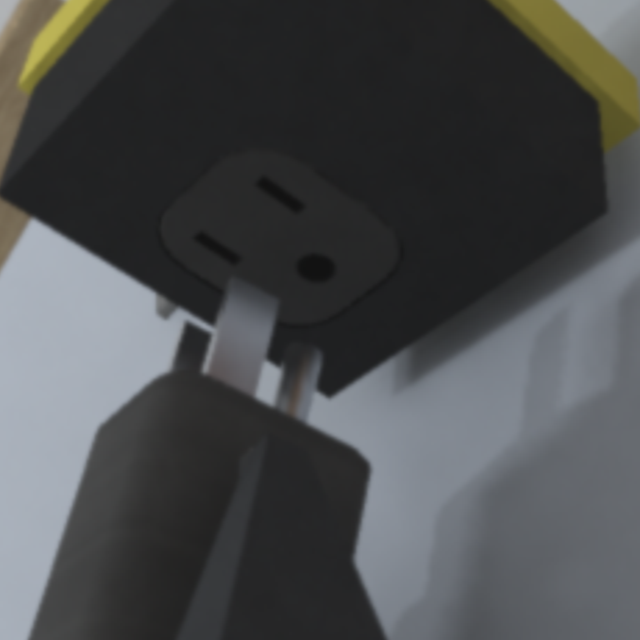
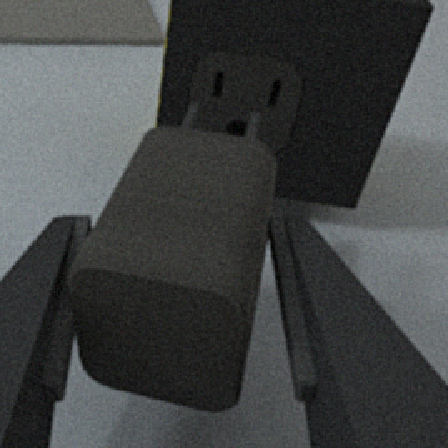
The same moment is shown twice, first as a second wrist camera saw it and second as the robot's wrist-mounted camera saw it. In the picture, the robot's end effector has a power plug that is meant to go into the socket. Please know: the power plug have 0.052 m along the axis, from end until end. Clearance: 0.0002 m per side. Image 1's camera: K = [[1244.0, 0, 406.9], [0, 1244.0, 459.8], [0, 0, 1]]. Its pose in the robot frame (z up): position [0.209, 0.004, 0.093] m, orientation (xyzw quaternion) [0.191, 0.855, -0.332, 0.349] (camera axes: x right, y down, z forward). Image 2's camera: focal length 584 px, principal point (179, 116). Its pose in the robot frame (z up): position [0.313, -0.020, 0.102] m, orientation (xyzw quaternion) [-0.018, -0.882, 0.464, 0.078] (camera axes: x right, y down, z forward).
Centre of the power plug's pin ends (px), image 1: (265, 329)
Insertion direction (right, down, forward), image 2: [0.09, -0.55, 0.83]
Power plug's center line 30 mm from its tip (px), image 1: (208, 544)
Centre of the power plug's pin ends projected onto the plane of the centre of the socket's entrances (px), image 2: (225, 112)
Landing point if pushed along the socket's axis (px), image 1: (274, 266)
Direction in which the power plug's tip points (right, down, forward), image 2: [0.25, -0.52, 0.82]

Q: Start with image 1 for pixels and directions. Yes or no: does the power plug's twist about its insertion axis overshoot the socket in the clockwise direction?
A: No
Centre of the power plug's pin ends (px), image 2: (223, 140)

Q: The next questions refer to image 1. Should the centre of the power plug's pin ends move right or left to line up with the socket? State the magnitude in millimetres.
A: 0 mm
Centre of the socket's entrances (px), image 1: (280, 244)
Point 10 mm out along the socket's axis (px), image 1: (272, 301)
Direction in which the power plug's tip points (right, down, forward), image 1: [0.15, -0.86, 0.50]

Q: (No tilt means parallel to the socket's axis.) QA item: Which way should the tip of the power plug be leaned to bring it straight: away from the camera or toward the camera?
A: The tip should be leaned 8° away from the camera.

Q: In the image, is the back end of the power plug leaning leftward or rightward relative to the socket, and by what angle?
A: Leftward, 5°

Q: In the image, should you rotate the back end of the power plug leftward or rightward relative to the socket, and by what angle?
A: Rightward, 5°
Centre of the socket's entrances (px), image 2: (242, 107)

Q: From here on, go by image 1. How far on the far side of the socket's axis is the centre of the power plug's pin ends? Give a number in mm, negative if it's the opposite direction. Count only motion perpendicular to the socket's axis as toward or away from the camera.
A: 4

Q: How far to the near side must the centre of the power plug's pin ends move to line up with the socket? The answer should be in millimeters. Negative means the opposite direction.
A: 4
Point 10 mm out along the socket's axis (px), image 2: (242, 133)
